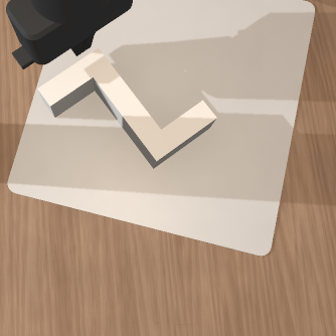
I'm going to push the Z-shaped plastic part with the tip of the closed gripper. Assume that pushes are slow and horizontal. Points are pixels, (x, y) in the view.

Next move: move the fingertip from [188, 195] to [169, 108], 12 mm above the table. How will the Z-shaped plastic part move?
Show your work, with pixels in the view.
In the view, it goes mostly up.
The center of mass is at [126, 109].
The push's line passes right of the center of mass.
Pushing up, right of the center of mass, turns it counterclockwise.
Answer: It slides, and turns counterclockwise by about 20° (seen from above).
